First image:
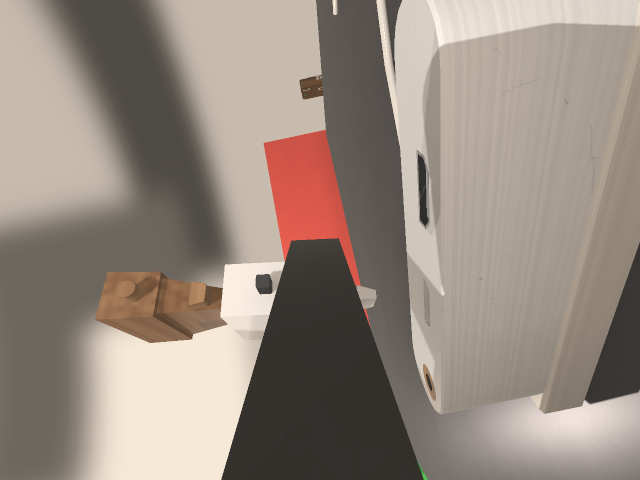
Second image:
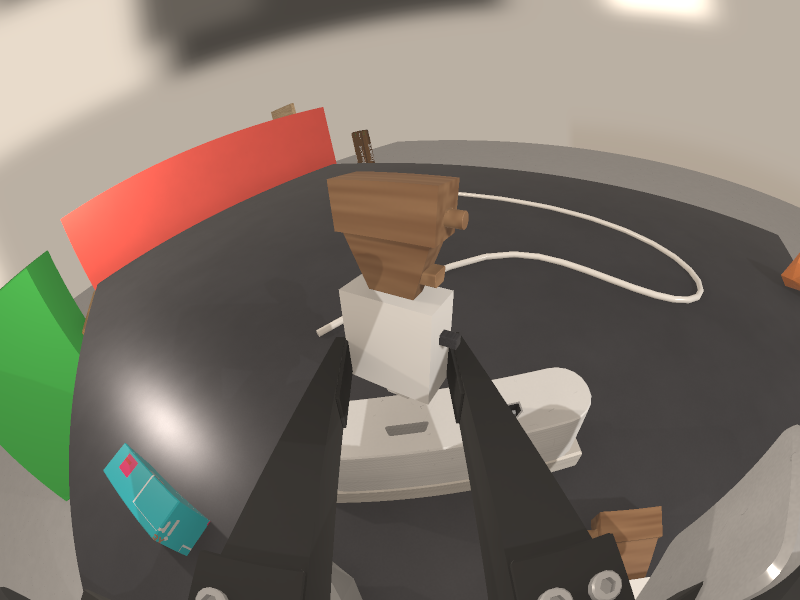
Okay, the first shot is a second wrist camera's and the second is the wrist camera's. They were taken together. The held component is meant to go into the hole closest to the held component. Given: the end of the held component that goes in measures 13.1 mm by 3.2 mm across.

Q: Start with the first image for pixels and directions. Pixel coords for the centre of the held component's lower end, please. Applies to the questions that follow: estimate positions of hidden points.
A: (374, 298)
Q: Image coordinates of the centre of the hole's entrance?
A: (426, 304)
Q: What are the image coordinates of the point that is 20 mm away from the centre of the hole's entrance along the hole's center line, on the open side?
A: (343, 322)
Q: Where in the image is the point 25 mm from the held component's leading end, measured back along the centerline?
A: (274, 304)
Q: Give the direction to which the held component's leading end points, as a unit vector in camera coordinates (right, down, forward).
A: [1.00, -0.05, 0.01]
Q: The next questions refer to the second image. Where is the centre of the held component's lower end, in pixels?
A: (399, 392)
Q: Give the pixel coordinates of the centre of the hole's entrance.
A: (406, 428)
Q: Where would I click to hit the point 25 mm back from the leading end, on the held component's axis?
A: (396, 324)
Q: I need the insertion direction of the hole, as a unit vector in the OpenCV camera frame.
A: [0.17, 0.81, 0.56]
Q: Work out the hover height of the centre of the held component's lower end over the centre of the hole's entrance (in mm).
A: 11 mm
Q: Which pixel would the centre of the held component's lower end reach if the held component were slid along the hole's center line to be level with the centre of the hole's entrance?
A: (405, 413)
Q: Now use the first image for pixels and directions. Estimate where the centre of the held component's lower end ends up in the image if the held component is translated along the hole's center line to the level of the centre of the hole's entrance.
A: (418, 289)
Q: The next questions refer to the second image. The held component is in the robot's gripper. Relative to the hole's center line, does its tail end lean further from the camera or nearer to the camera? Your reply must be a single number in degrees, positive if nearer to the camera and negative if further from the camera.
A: -2
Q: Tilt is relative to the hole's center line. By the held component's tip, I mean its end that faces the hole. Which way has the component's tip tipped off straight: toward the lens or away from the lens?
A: Toward the lens, by 2°.
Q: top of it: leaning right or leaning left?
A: right
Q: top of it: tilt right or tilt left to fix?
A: left
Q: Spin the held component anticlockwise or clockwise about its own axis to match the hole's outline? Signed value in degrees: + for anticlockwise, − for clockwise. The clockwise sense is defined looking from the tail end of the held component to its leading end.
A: 32
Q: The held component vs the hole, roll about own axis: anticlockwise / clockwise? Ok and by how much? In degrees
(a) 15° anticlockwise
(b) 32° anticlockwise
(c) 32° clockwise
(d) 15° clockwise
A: c
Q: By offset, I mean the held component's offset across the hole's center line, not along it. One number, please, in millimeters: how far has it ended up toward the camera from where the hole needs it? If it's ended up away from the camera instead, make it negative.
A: -6 mm
